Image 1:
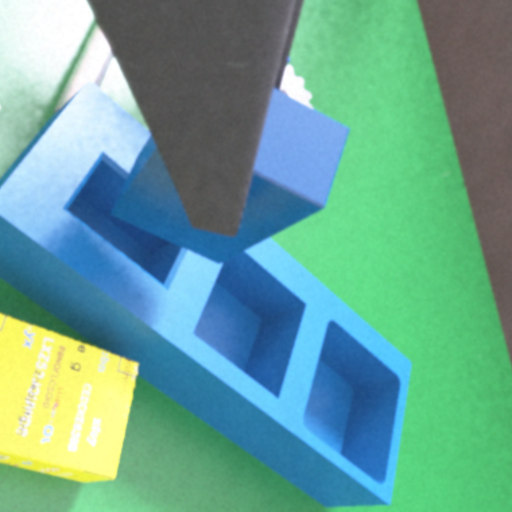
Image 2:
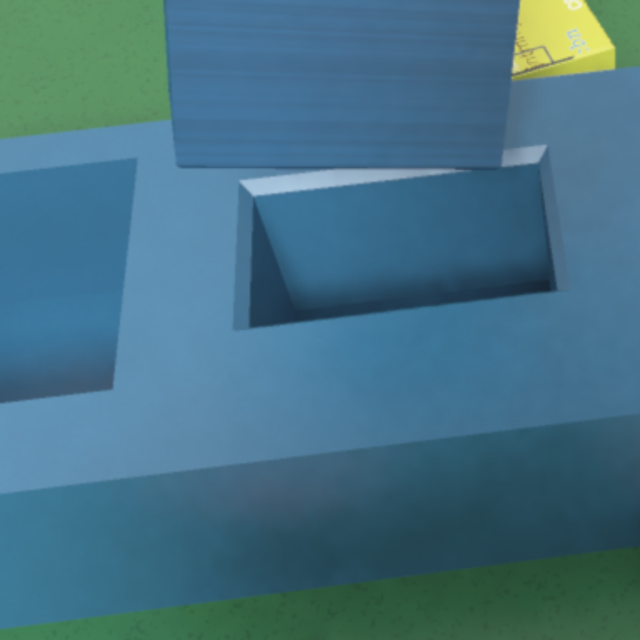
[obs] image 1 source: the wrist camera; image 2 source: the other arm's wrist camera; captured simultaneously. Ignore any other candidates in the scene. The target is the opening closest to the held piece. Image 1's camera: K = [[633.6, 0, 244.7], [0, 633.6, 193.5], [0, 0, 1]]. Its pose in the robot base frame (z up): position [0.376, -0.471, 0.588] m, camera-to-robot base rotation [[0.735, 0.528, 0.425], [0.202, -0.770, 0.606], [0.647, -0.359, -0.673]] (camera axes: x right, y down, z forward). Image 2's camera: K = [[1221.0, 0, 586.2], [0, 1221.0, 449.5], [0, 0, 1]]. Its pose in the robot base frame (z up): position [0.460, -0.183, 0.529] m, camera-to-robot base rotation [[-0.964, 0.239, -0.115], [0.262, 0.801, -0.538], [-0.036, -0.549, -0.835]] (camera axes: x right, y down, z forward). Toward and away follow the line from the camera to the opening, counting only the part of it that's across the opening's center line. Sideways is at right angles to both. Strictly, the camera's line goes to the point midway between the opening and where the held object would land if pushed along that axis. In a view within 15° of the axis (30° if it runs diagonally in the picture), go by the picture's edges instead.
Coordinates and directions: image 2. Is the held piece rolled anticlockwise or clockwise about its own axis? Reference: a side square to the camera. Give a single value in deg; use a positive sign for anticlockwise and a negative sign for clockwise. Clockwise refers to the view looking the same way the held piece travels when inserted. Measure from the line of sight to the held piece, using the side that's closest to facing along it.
8
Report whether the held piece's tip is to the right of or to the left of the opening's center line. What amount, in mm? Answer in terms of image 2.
6.0 mm left
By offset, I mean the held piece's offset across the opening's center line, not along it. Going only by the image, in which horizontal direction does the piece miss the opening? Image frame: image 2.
Leftward
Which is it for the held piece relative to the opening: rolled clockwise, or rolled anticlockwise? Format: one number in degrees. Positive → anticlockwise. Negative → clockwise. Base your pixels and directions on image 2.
9
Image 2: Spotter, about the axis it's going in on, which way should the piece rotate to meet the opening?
Clockwise
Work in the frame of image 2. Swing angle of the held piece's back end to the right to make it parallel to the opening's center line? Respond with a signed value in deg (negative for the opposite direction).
-15
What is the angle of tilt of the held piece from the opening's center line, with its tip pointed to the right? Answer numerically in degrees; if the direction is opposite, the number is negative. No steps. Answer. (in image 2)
-15
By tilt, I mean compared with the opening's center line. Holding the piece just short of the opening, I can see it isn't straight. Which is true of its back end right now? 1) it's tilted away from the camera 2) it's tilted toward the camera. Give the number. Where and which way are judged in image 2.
1
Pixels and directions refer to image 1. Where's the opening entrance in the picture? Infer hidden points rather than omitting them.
(135, 220)
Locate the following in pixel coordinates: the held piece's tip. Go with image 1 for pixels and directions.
(177, 210)
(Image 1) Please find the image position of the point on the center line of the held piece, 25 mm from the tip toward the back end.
(196, 193)
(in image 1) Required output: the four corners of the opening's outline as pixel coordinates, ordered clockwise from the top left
(104, 157), (192, 231), (166, 284), (69, 208)
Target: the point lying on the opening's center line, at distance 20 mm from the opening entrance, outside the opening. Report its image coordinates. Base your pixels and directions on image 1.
(162, 203)
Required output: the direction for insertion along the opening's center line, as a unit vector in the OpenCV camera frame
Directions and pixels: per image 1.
[-0.65, 0.36, 0.67]
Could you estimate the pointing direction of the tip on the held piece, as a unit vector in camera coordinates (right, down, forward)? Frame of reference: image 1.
[-0.36, 0.27, 0.89]
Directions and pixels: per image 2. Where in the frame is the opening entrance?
(398, 233)
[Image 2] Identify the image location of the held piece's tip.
(332, 132)
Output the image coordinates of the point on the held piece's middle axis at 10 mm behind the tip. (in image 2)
(334, 68)
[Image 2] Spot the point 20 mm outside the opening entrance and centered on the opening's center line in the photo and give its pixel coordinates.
(376, 142)
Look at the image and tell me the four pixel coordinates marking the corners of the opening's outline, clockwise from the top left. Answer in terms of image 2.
(250, 187), (537, 153), (556, 282), (245, 319)
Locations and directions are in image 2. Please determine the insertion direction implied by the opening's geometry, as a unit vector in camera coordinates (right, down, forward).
[0.04, 0.55, 0.83]
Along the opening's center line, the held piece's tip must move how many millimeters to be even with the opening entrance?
22.8 mm
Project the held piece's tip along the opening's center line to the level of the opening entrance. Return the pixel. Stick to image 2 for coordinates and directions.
(361, 237)
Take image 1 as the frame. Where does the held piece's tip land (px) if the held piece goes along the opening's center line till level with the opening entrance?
(146, 229)
